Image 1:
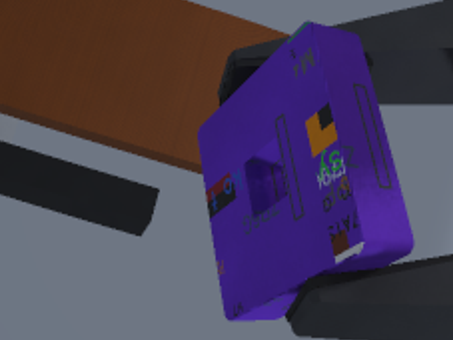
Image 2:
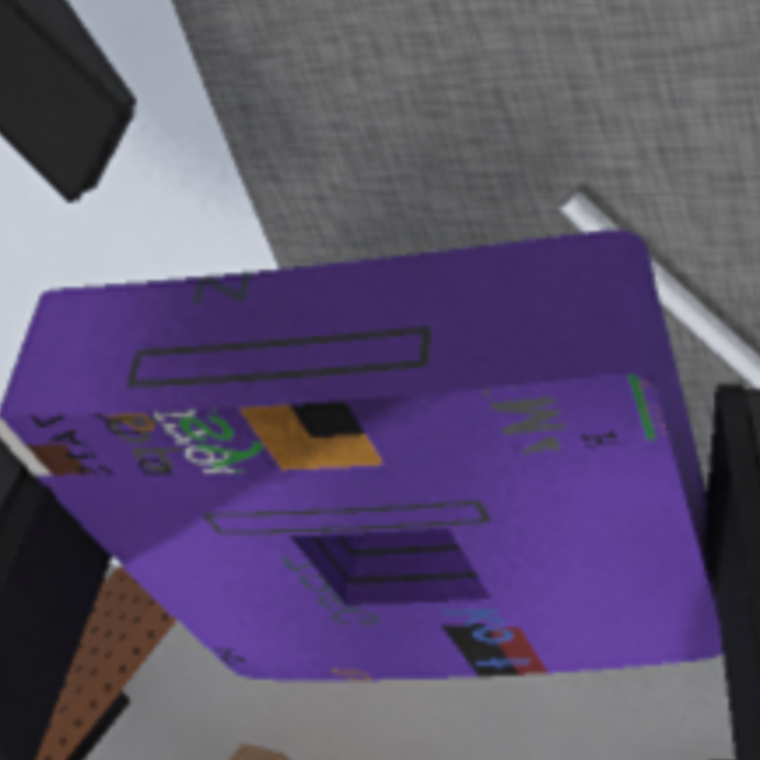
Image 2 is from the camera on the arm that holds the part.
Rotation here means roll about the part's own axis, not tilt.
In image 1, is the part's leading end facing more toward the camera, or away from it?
toward

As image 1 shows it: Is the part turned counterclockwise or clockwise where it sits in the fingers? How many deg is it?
clockwise, 11°

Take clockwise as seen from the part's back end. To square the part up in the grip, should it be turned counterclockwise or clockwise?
clockwise

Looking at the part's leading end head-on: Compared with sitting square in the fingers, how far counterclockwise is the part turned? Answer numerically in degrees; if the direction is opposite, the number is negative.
-11
